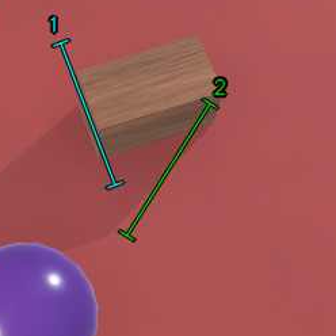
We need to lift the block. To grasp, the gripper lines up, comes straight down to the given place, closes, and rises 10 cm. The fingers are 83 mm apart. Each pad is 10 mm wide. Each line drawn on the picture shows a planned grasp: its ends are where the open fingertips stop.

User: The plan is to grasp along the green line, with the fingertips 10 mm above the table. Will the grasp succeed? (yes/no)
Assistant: no
